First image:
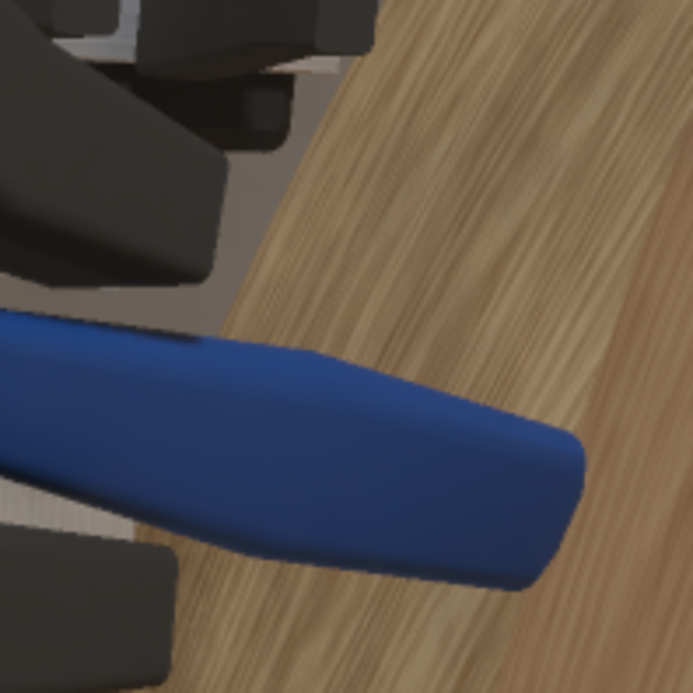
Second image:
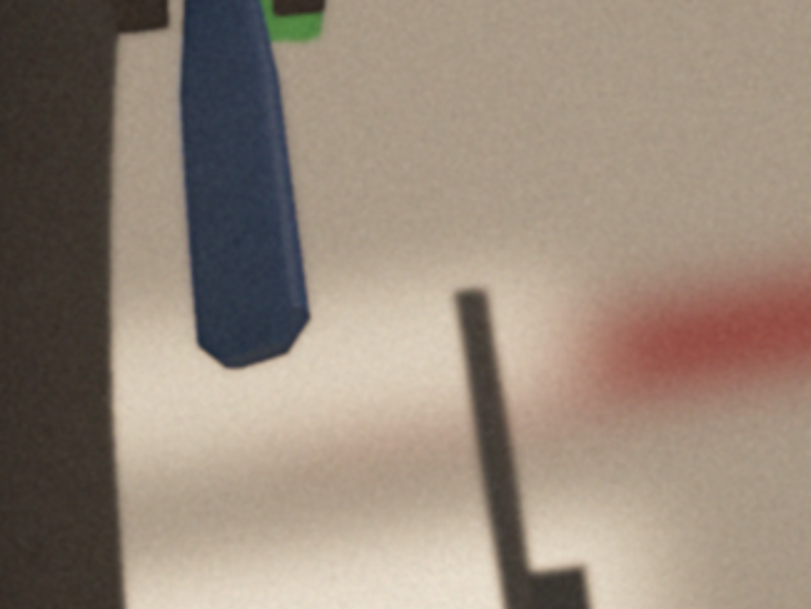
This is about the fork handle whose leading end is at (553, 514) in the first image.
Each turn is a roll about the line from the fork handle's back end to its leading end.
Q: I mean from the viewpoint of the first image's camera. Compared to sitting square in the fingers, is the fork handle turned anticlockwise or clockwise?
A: Clockwise
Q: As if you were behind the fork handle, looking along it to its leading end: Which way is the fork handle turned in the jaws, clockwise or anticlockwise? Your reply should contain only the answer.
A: Clockwise
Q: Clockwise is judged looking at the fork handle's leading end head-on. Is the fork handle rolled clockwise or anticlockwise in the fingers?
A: Anticlockwise
